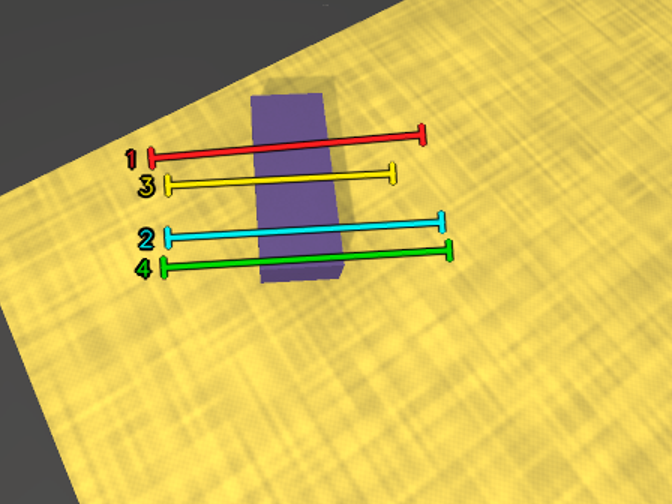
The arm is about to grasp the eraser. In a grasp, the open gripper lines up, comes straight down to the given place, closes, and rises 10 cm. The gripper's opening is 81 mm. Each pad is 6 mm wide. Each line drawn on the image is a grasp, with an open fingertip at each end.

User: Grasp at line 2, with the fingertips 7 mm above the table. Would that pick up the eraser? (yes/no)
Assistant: yes
